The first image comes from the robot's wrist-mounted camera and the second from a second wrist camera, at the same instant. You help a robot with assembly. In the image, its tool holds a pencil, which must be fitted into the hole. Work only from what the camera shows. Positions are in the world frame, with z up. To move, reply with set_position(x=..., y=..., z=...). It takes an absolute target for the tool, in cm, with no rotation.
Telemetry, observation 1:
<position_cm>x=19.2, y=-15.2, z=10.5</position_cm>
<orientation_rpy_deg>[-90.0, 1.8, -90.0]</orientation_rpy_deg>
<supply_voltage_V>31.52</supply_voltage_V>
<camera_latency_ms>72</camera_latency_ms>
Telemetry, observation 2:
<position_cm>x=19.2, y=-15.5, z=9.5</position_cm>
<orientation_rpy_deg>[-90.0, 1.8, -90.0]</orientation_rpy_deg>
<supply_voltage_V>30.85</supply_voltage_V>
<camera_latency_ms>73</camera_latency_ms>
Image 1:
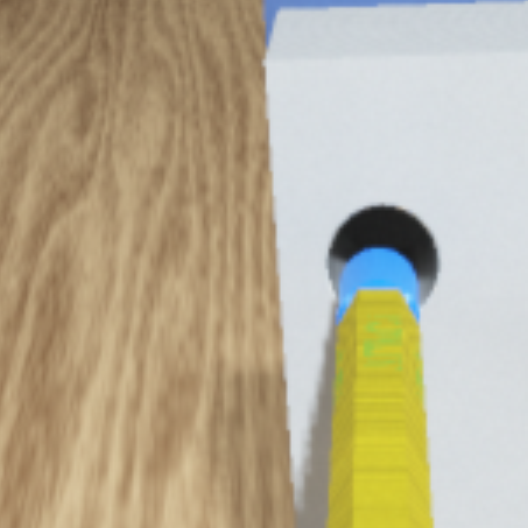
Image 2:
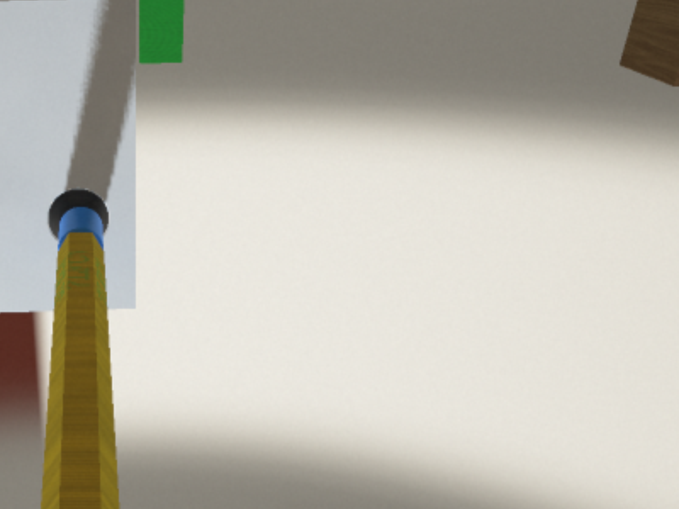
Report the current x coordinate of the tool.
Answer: 19.2
